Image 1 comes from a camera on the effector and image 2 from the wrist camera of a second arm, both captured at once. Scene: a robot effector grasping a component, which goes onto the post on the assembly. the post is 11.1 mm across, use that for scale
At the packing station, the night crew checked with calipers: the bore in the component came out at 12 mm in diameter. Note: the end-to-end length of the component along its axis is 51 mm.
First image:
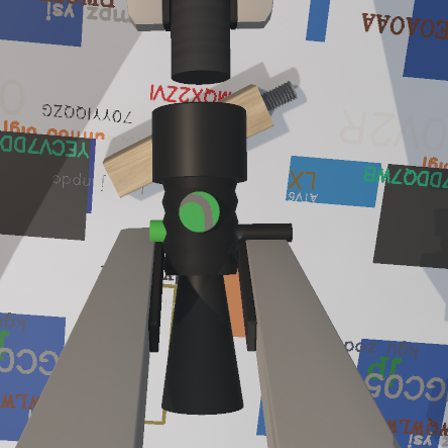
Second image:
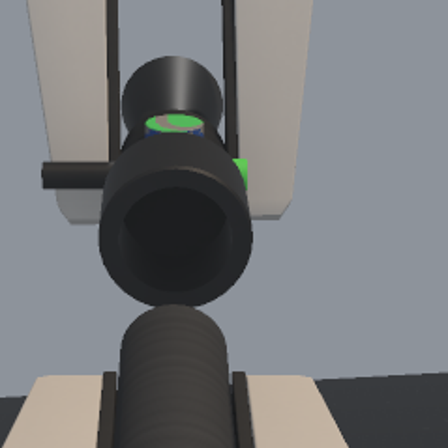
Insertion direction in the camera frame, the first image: [-0.01, -1.00, 0.02]
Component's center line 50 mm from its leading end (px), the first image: (202, 399)
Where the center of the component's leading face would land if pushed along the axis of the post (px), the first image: (198, 64)
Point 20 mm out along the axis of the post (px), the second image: (172, 278)
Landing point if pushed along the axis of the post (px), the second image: (176, 270)
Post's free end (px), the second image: (173, 353)
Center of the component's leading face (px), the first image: (198, 111)
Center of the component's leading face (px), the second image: (175, 240)
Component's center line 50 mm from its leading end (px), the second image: (172, 108)
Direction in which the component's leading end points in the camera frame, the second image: [0.00, 0.45, -0.89]
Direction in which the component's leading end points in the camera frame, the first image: [-0.01, -1.00, 0.03]

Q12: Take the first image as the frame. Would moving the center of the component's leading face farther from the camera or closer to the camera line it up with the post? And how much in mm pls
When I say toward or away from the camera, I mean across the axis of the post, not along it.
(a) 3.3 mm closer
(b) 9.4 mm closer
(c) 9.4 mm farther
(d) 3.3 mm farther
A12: c

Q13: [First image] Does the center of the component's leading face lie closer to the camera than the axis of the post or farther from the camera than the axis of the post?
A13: Closer

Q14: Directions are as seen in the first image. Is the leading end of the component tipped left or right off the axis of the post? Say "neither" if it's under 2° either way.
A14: neither
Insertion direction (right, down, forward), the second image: [0.00, 0.45, -0.89]
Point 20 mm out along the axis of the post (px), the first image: (201, 184)
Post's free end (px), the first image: (200, 77)
